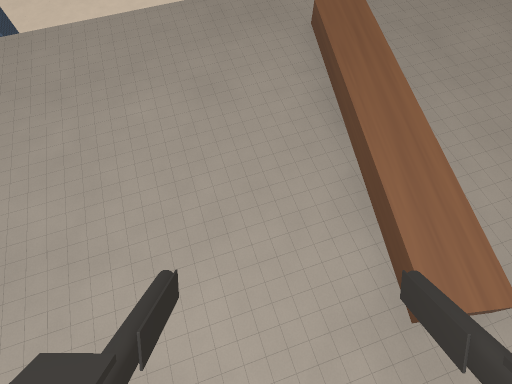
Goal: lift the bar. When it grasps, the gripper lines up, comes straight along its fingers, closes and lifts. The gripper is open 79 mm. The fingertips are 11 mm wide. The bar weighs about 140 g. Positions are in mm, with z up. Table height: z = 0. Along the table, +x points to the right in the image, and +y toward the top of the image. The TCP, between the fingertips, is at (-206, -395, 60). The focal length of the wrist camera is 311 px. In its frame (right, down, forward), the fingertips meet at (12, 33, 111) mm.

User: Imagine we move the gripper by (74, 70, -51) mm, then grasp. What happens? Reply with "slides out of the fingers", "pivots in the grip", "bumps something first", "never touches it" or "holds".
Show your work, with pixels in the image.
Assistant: Open fingertips: (332, 185) and (464, 185)
Their height above the table: 9 mm
Way in: clear.
The fingers overlap it by 20 mm from their tips.
Width at the pads: 44 mm
Once gripped, the pads press on it about 5° from head-on.
Weight: about 140 g
Center of mass: (381, 118)
The pads can hold that.
Answer: holds
